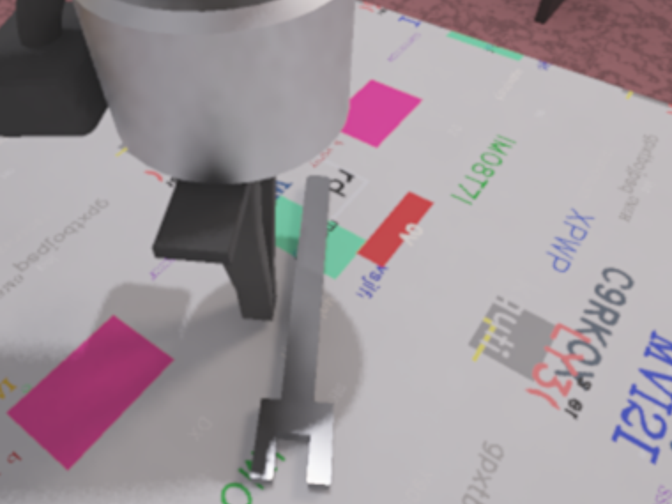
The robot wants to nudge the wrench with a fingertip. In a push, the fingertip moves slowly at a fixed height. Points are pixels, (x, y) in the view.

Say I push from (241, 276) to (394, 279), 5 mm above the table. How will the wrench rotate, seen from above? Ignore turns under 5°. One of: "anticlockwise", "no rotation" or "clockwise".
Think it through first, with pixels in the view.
In the view, it goes mostly right.
The center of mass is at (305, 316).
The push's line passes above the center of mass.
Pushing right, above the center of mass, turns it clockwise.
Answer: clockwise
